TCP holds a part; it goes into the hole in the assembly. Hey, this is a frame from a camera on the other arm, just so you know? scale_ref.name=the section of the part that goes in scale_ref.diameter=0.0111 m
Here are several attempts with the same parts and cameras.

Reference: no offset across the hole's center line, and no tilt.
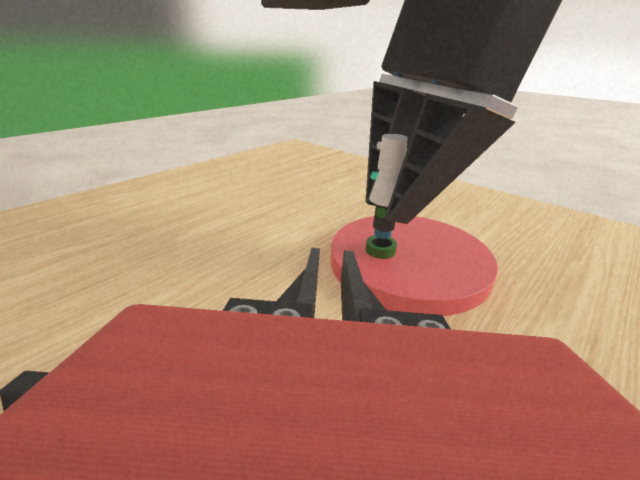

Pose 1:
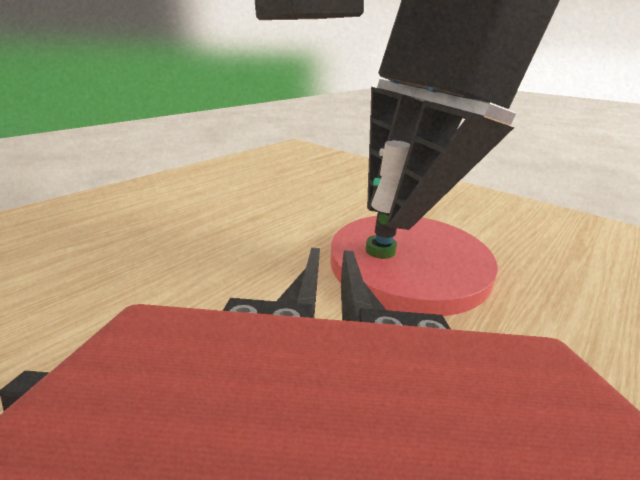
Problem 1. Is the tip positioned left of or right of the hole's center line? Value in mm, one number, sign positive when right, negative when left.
1
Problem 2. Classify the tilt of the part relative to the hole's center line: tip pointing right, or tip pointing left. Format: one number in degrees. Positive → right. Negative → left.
-1
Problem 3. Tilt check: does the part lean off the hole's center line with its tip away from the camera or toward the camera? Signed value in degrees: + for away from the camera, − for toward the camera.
1
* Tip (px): [384, 240]
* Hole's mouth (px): [381, 242]

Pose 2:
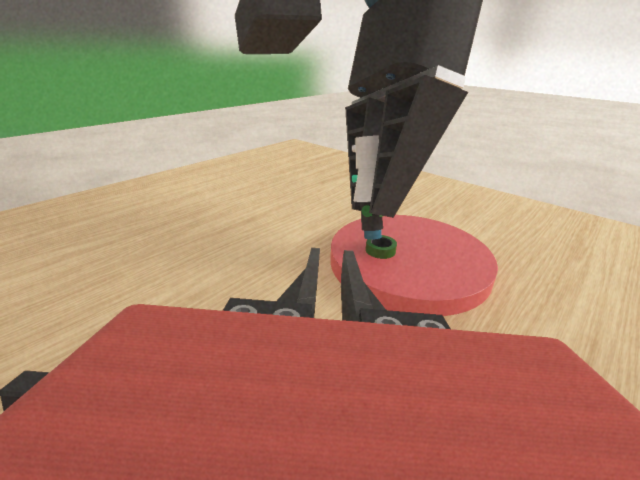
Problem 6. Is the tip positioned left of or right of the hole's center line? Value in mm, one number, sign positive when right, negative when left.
-6
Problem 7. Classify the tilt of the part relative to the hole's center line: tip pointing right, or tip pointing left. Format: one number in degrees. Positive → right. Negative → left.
10
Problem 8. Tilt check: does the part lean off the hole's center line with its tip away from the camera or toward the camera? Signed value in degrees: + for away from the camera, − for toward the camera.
-16
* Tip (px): [372, 237]
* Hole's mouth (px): [381, 242]

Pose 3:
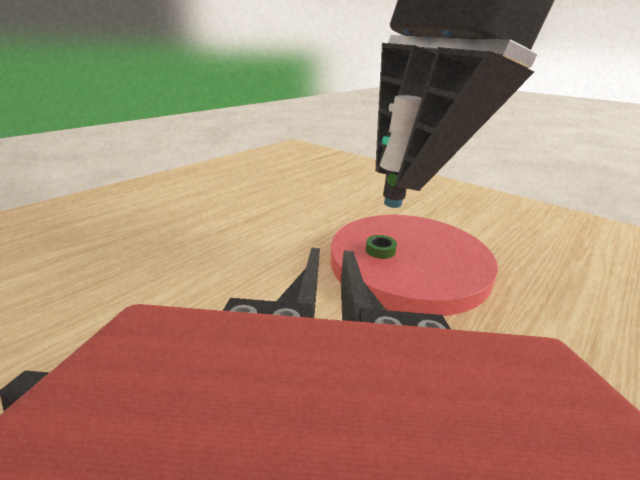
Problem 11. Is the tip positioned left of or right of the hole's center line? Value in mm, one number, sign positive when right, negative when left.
4
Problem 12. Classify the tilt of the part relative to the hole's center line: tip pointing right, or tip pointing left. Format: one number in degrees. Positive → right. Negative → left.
0
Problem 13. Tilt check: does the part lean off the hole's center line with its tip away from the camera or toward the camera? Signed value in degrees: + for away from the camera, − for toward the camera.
0
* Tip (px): [392, 204]
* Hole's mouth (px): [381, 242]

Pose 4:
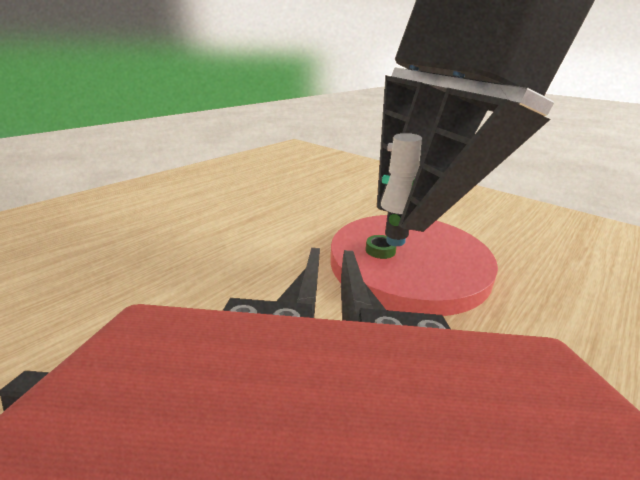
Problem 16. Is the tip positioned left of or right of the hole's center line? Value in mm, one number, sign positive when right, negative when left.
8
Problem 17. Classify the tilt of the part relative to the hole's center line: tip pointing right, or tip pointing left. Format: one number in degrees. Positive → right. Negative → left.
2
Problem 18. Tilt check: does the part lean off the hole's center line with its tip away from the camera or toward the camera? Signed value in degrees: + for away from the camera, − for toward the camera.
4
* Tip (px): [395, 241]
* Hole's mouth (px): [381, 242]

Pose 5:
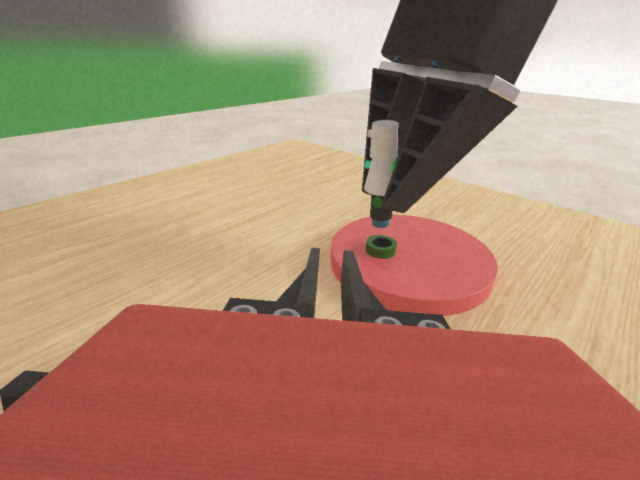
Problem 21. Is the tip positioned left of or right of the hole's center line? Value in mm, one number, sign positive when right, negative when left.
-2
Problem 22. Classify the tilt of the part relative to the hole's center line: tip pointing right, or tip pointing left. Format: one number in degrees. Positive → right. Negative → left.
4
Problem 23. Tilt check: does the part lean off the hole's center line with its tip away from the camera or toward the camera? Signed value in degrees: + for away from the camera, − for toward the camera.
3
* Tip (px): [380, 223]
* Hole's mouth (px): [381, 242]

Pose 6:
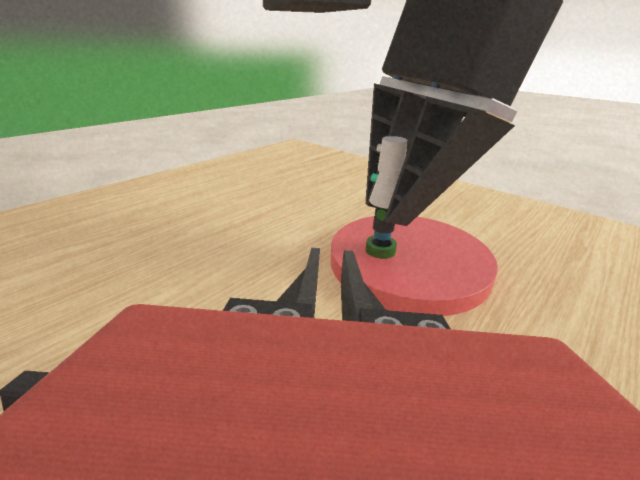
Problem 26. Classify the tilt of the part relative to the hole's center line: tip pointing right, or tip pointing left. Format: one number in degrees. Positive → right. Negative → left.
0
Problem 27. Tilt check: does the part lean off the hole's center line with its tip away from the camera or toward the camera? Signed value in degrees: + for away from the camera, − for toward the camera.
0
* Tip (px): [382, 236]
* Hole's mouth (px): [381, 242]

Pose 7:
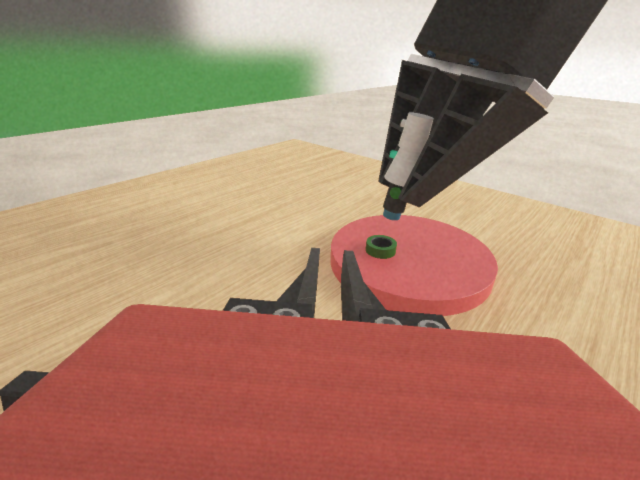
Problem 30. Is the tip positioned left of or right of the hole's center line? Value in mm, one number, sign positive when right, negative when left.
4
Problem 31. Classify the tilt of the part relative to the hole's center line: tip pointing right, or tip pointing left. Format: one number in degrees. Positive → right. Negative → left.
-8
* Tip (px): [391, 216]
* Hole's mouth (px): [381, 242]
